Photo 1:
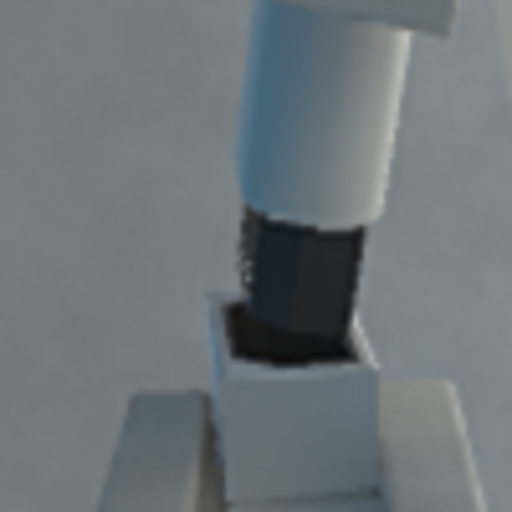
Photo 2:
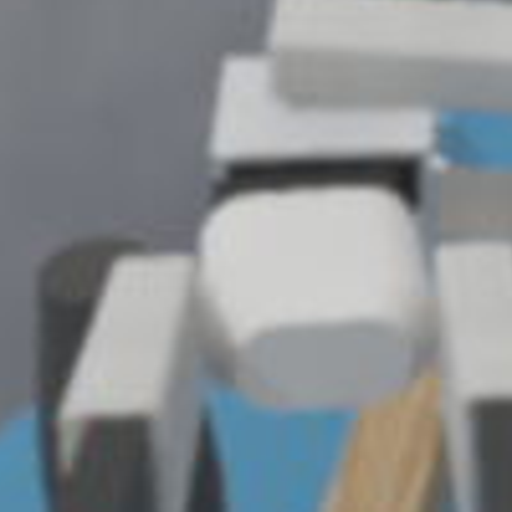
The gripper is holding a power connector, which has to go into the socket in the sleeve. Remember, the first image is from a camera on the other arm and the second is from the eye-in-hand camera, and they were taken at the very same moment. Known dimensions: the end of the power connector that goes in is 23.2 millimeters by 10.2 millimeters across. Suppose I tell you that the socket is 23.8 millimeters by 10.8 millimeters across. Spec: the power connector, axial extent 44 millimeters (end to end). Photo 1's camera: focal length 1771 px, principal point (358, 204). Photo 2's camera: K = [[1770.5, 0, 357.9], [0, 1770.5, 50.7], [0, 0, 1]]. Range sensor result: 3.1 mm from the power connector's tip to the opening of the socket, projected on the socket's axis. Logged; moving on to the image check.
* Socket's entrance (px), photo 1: (285, 326)
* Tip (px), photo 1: (289, 290)
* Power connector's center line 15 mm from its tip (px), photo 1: (309, 155)
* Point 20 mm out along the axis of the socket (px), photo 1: (277, 139)
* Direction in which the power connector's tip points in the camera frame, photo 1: [-0.15, 0.94, 0.31]
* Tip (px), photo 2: (304, 208)
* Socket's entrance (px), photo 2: (325, 199)
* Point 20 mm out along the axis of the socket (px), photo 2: (321, 287)
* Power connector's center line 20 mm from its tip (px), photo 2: (312, 272)
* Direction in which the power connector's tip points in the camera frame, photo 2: [-0.07, -0.29, 0.95]
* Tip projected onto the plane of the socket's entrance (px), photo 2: (305, 195)
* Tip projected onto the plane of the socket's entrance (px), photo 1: (290, 318)
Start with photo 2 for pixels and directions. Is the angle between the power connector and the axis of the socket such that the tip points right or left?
Left
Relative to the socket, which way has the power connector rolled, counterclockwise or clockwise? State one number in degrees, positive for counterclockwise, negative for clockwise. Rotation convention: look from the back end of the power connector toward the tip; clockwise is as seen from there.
-0.3
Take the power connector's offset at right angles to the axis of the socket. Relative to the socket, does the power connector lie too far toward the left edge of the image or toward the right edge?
It lies too far toward the left edge.
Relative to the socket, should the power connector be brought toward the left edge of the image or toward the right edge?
It should be brought toward the right edge.
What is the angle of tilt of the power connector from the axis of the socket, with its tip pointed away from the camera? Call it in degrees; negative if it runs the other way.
10.3
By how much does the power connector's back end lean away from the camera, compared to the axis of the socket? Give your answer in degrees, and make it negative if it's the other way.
-10.3
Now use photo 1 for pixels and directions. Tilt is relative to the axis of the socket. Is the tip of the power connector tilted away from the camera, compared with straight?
Yes
